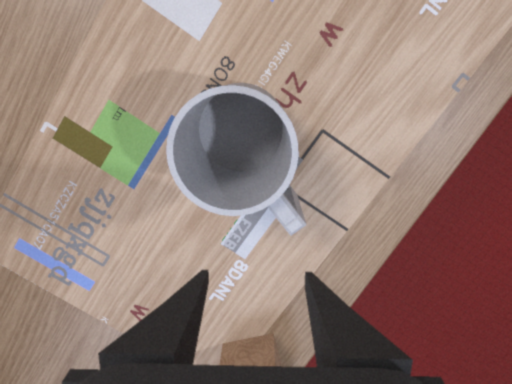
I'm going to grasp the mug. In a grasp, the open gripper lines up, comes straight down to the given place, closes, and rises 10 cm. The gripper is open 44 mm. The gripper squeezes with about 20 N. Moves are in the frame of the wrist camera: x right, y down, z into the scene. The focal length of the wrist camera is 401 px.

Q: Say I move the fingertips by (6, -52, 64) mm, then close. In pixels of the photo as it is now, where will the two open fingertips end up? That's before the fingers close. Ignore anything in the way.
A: (230, 171) and (301, 172)

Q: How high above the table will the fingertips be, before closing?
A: 76 mm

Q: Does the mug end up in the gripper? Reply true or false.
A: true

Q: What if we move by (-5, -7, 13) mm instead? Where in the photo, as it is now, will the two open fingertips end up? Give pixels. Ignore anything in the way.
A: (201, 256) and (290, 257)

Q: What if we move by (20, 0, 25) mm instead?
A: (252, 266) and (336, 268)

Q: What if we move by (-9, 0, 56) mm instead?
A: (205, 256) and (278, 257)

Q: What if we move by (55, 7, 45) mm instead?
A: (314, 272) and (392, 274)
